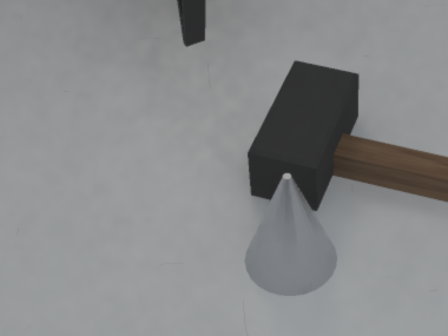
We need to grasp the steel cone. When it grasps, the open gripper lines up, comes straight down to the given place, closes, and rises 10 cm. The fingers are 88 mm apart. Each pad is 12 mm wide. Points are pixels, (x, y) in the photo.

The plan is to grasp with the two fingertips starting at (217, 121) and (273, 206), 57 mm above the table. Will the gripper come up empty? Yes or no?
Yes
